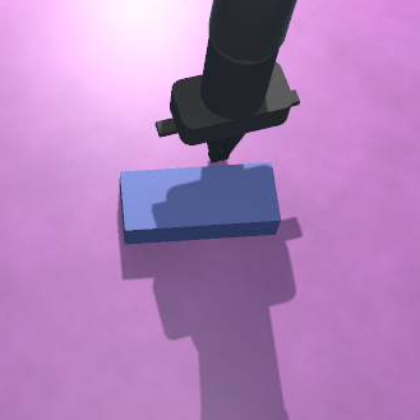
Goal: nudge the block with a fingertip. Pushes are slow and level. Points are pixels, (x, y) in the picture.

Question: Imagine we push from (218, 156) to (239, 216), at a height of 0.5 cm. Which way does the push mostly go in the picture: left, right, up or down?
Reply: down

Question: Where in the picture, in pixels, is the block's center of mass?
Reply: (198, 203)

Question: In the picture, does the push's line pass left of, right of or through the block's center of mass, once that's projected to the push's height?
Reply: Right of it

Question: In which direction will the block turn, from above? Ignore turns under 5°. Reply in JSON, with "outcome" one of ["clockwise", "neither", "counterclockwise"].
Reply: {"outcome": "clockwise"}
